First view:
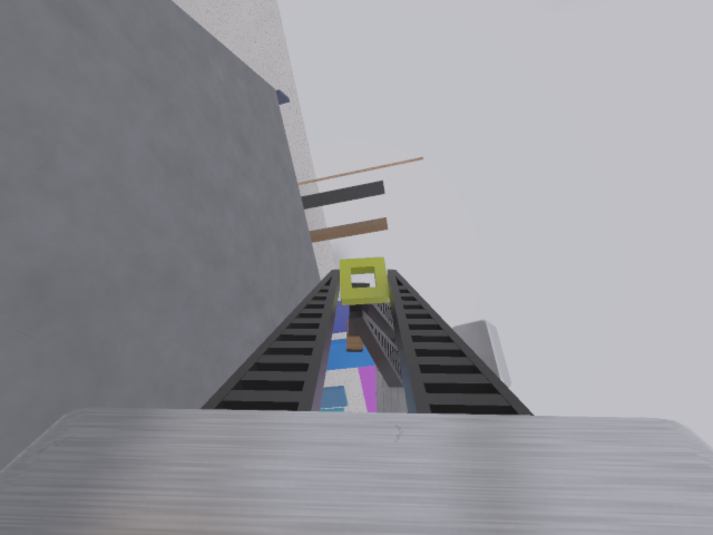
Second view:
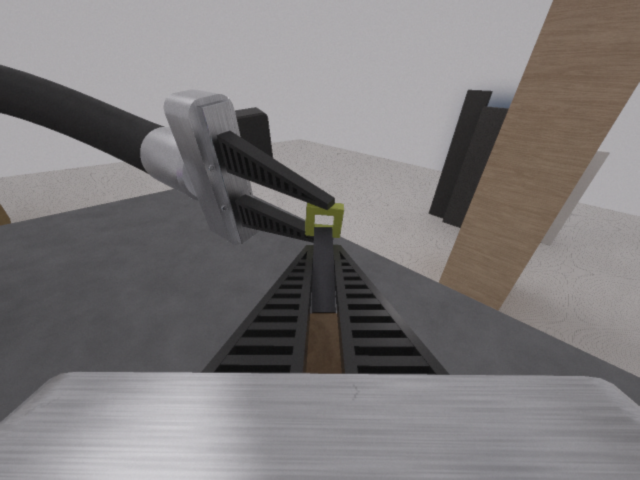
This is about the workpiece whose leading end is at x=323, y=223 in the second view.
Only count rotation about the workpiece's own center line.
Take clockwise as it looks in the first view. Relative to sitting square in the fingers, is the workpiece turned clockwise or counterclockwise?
counterclockwise
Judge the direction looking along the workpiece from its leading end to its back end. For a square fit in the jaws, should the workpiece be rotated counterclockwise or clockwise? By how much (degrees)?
4 degrees counterclockwise
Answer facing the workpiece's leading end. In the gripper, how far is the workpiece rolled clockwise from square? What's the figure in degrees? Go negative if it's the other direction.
4
